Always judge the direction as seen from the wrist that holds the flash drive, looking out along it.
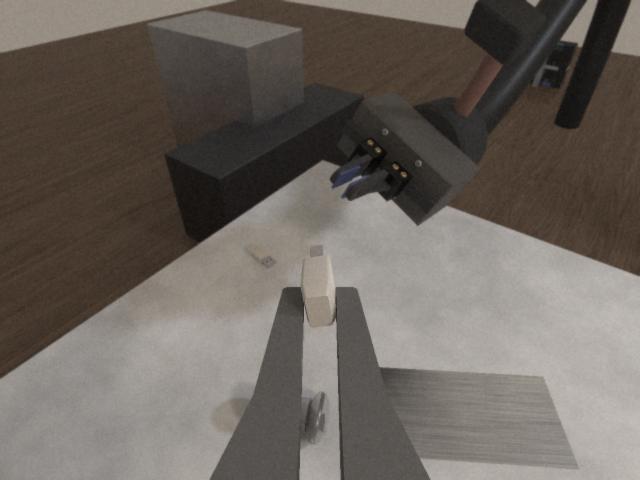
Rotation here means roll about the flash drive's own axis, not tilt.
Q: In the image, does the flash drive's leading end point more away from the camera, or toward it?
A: away
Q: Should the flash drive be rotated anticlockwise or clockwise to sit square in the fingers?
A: clockwise
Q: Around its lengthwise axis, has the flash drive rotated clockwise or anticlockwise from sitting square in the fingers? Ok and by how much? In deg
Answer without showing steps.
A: anticlockwise, 9°
